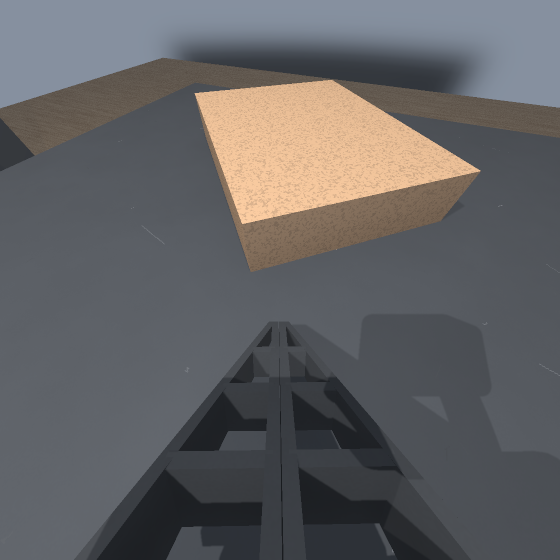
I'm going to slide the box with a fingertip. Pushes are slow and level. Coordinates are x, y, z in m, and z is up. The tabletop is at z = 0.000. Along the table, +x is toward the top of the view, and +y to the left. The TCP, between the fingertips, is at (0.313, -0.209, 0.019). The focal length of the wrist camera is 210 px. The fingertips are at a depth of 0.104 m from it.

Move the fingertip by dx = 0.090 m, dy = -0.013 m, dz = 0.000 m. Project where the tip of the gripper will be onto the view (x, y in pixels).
(297, 210)

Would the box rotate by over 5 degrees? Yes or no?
No

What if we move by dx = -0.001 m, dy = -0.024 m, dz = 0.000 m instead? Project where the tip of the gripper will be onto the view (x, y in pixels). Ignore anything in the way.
(328, 328)

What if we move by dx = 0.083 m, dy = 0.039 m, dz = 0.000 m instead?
(224, 216)

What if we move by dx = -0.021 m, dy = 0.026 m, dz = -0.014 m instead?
(225, 378)

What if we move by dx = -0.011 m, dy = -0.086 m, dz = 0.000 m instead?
(463, 350)
